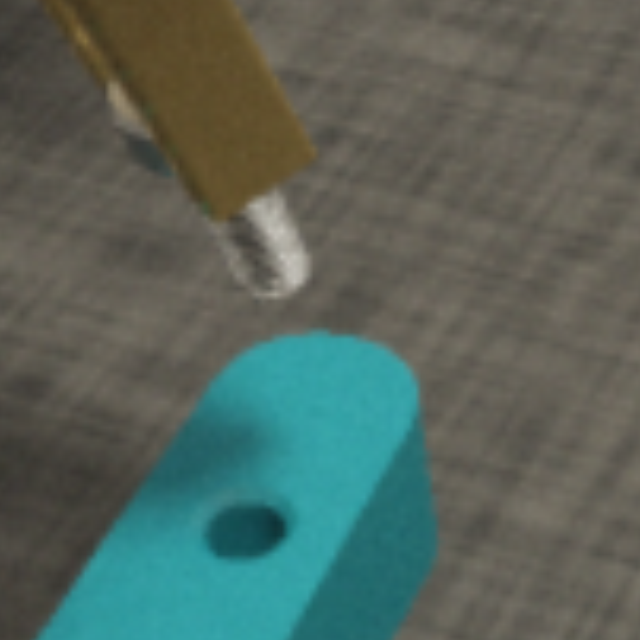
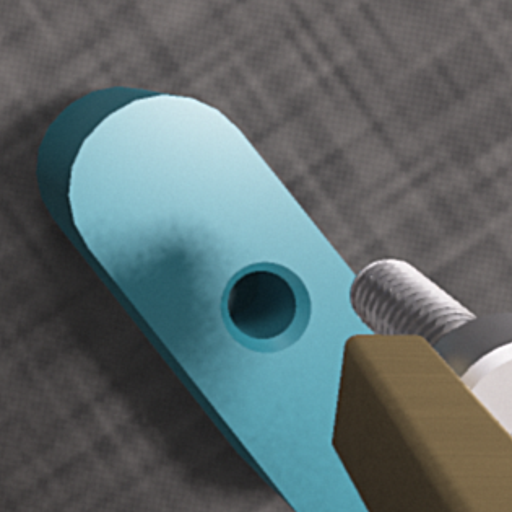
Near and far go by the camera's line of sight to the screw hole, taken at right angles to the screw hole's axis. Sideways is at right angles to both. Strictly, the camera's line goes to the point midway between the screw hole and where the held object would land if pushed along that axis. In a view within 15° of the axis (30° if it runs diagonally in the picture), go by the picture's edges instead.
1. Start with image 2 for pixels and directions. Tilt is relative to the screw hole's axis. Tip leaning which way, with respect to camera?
Toward the camera.
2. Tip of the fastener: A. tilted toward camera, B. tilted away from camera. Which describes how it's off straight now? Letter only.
A
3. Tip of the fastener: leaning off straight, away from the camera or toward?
Toward
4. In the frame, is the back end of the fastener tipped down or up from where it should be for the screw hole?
down
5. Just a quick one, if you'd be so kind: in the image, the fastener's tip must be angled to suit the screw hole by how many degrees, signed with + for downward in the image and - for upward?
+10°
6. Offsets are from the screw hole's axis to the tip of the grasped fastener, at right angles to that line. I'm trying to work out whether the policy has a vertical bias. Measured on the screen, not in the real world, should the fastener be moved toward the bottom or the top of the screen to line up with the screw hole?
Bottom
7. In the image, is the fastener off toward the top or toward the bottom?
Top
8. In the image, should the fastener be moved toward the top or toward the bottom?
Bottom
